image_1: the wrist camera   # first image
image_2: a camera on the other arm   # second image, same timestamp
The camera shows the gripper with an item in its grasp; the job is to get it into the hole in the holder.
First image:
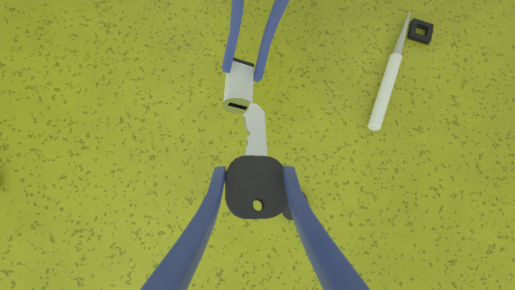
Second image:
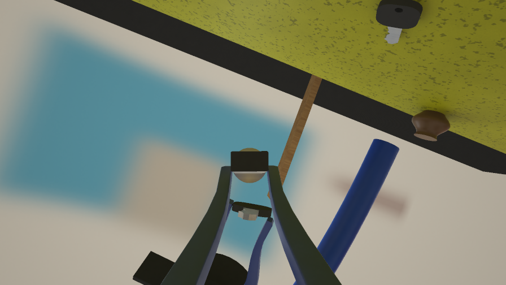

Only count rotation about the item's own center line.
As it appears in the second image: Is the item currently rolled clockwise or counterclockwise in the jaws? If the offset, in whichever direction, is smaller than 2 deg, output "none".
Counterclockwise
